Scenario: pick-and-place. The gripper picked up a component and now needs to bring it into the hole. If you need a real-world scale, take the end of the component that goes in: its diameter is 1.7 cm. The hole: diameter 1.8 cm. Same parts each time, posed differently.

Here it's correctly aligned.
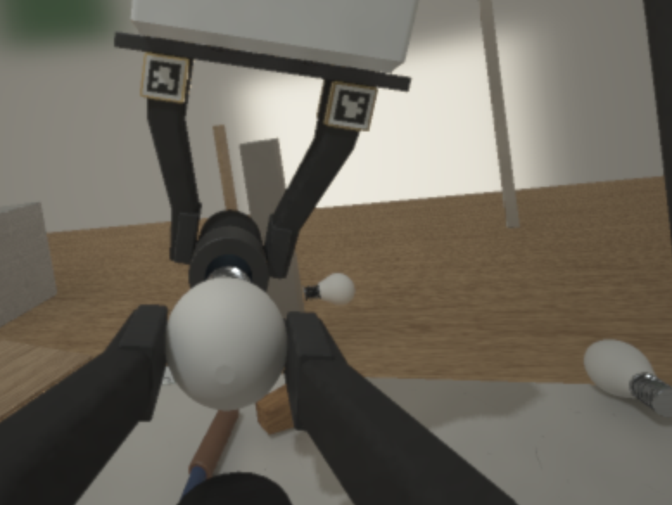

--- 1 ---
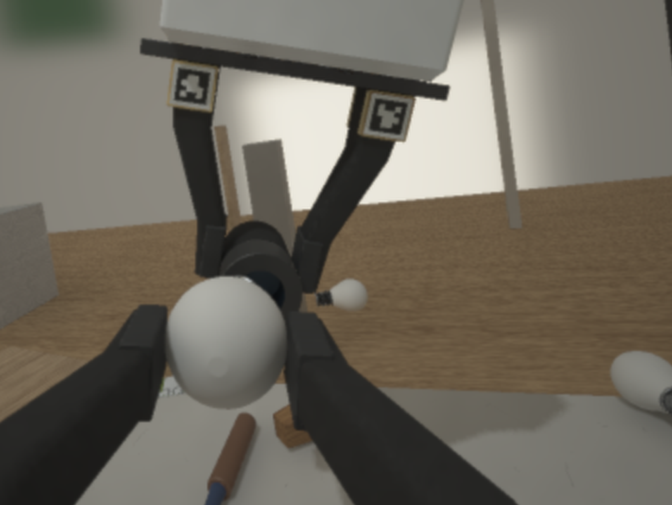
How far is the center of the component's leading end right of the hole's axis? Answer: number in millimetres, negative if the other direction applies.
-7.8
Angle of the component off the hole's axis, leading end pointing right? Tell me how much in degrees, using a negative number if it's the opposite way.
5
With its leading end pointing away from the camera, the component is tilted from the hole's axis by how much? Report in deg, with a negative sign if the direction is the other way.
6
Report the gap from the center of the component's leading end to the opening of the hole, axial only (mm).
4.9 mm

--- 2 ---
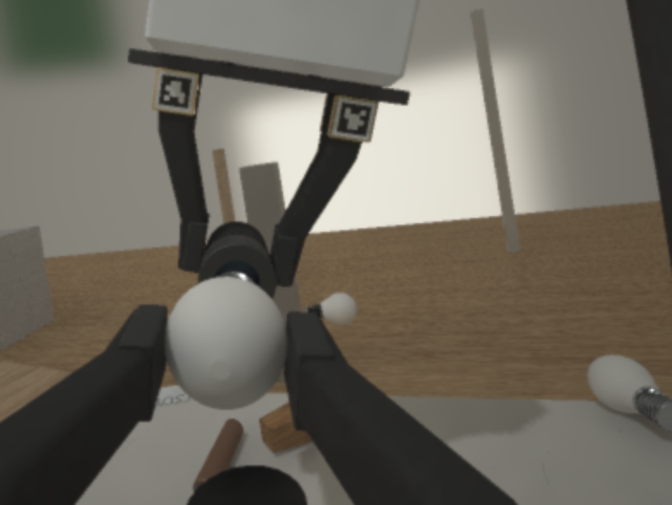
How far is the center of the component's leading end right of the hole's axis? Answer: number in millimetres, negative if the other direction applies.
-1.1
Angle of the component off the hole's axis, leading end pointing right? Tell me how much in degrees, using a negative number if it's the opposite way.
3
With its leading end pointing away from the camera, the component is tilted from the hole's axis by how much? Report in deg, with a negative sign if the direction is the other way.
0
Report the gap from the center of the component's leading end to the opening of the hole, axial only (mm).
16.7 mm

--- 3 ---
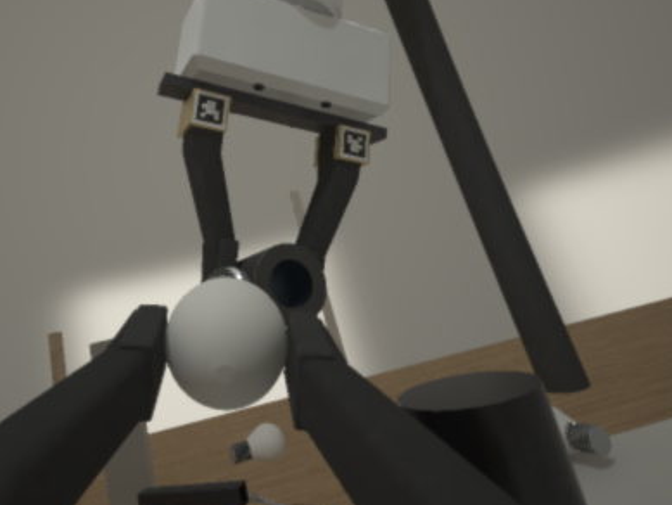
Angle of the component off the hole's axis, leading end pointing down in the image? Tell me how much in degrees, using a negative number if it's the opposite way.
-21
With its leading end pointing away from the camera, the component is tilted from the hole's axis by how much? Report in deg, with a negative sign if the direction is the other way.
26
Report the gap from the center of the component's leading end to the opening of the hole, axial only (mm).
4.3 mm

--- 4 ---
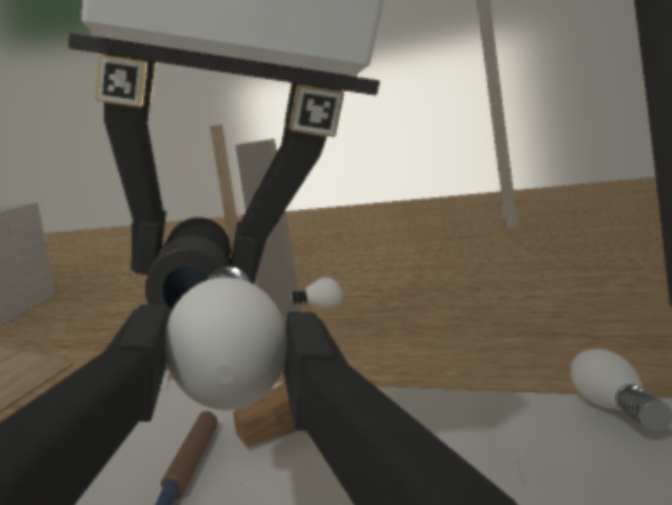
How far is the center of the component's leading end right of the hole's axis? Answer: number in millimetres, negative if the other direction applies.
14.2
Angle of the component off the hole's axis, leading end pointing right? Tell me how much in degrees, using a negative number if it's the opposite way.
0
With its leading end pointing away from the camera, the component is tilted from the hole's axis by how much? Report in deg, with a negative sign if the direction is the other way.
0
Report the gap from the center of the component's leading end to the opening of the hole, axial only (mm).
3.0 mm

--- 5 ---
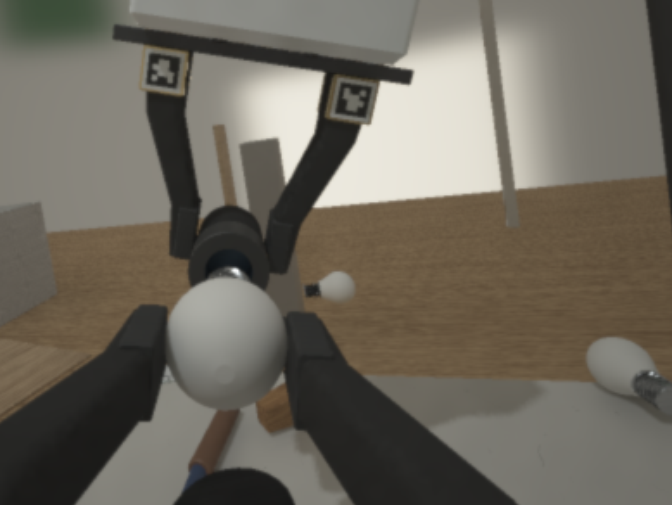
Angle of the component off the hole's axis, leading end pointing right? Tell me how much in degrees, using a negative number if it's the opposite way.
0
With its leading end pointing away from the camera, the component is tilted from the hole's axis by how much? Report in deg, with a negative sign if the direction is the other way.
0
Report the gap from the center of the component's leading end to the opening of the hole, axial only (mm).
10.0 mm

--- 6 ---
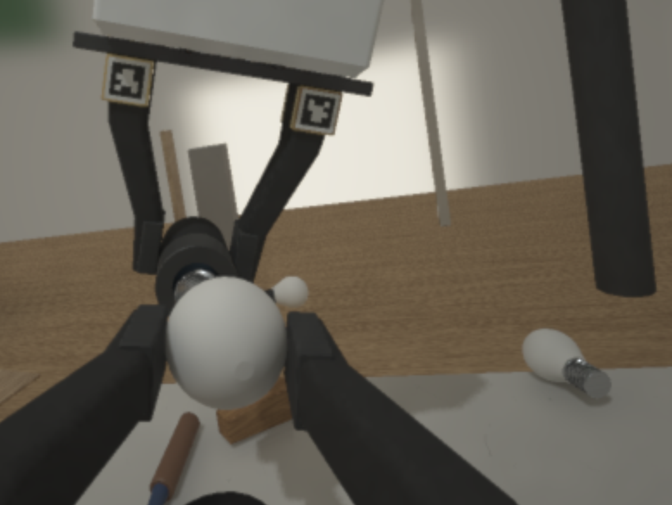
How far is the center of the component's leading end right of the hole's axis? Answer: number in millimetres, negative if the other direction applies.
-0.1
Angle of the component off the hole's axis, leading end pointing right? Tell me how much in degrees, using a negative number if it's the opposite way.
-10
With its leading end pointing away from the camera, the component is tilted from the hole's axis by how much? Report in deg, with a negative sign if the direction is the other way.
0
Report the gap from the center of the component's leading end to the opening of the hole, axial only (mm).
7.3 mm

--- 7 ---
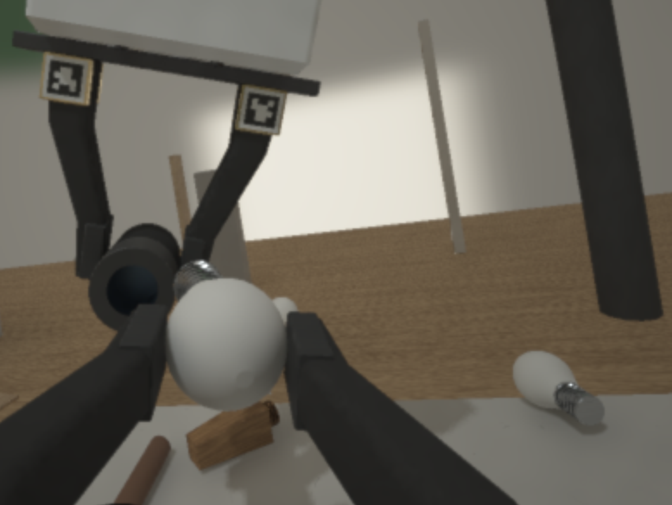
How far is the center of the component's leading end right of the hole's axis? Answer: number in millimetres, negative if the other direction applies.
21.2
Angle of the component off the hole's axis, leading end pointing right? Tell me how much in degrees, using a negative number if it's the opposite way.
-13
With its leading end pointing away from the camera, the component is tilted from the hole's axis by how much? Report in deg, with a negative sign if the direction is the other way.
-6
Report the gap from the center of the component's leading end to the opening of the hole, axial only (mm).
2.6 mm
